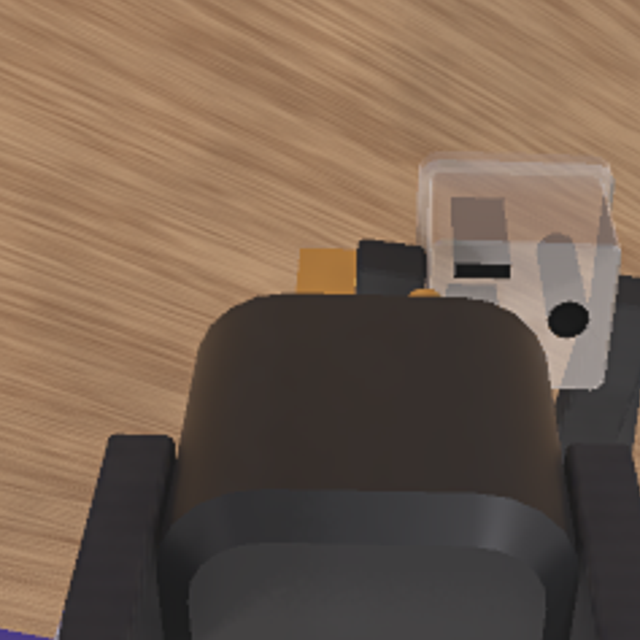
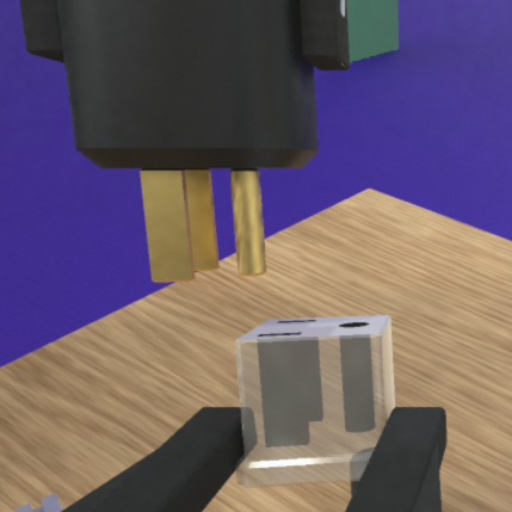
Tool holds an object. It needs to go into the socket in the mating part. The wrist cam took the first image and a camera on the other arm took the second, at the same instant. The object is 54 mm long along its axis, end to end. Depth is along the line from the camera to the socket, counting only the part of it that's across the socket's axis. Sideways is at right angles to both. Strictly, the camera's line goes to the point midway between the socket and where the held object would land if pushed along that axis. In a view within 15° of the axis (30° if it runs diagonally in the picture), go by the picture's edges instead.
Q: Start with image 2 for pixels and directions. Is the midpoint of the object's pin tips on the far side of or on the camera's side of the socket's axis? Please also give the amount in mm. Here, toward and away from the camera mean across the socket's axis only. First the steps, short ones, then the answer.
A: Image 2: tip at (218, 275), socket at (319, 326)
Image 1: tip at (373, 302), socket at (520, 318)
Let g be the gap along the axis, d the offset away from image 2's camera, and s the offset to the right in image 2
s ≈ -15.8 mm
In image 2 it looks 10.3 mm out along the axis: 0.99 g + 0.16 d + 0.01 s = 10.3
In image 1 it looks -4.1 mm out along the axis: 0.5 g - 0.87 d - 0.05 s = -4.1
Solving: g = 8.8 mm, d = 10.7 mm
So: Far side, 10.7 mm
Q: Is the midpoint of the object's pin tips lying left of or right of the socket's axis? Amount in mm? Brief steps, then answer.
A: Tip at (218, 275), socket at (319, 326)
Gap along the axis ≈ 8.9 mm
Pushed straight in, it lands at (222, 324)
Its miss has a component of 96.2 px left
Scale that way ≈ 6.09 px/mm
Offset = 96.2 / 6.09 = 15.8 mm
So: Left, 15.8 mm
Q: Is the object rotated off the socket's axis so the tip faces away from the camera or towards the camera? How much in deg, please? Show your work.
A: Tip at (218, 275)
30 mm back along its center line: (202, 99)
If it were straight, that would be at (202, 100)
The difference has a component of 1.6 px towards the camera
At about 0.98 px/mm, that's 1.6 / 0.98 = 1.6 mm
Its rear end leans asin(1.6 / 30) = 3° that way, so its tip points away from the camera
So: Away, 3°
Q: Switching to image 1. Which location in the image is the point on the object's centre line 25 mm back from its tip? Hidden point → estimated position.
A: (370, 435)
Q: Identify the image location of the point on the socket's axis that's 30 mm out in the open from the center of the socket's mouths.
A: (538, 460)
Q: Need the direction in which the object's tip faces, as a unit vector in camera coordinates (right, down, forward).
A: [0.00, -0.64, 0.77]
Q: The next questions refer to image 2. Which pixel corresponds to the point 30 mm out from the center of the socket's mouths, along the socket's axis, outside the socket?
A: (307, 149)
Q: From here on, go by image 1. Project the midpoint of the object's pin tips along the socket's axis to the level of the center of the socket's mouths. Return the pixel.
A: (375, 266)
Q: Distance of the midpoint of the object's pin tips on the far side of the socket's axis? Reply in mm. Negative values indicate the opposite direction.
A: -8.1
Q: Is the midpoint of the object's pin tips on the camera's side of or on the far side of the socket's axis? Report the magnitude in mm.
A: Camera's side, 8.1 mm
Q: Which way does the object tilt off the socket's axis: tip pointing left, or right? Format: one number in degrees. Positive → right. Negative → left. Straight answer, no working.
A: -1
